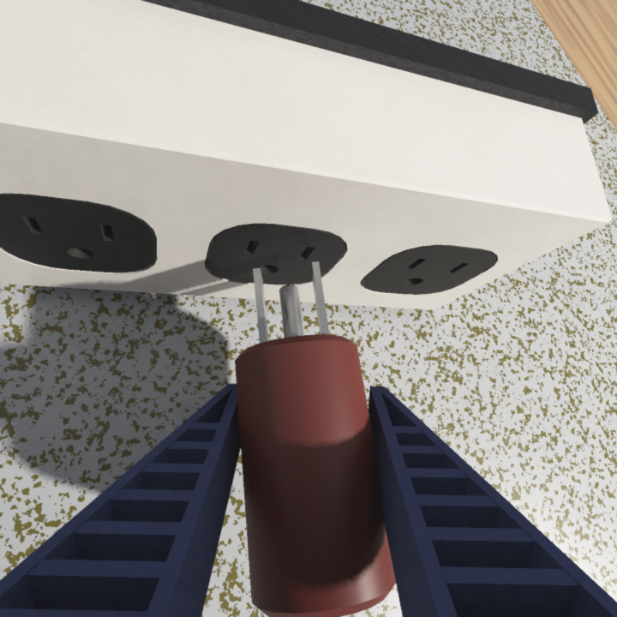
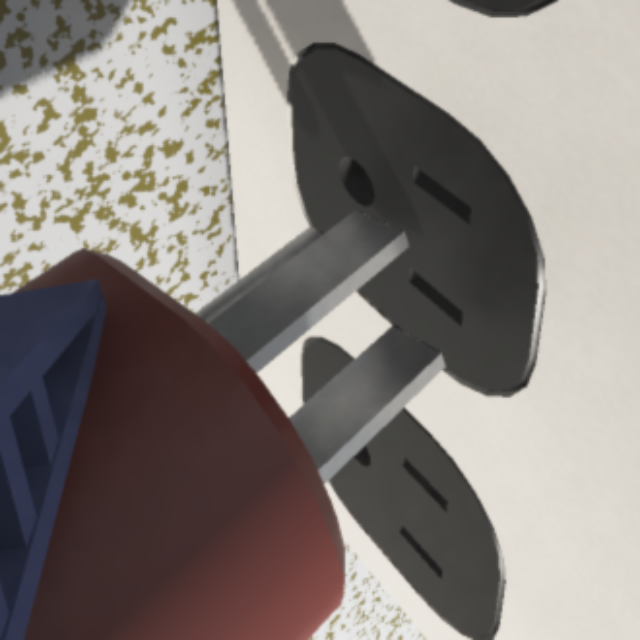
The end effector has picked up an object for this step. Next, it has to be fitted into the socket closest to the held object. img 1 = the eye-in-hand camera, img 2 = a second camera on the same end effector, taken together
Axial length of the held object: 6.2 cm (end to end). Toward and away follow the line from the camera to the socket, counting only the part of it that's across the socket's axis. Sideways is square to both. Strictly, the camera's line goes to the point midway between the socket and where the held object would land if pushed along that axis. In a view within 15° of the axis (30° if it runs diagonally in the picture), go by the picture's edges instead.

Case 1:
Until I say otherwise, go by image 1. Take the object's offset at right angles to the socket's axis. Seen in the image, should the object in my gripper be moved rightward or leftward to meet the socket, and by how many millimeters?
Leftward, 3.0 mm

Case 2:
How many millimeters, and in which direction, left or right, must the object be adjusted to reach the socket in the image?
3.0 mm, left

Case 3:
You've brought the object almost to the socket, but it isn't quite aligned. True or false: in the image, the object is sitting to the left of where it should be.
False

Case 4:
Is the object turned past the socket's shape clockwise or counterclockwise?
counterclockwise

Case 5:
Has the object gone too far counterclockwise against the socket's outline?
Yes

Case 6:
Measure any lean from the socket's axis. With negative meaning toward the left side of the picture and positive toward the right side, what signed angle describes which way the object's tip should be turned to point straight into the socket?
+4°

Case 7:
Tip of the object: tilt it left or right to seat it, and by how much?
Right by 4°

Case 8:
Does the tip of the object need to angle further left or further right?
Further right
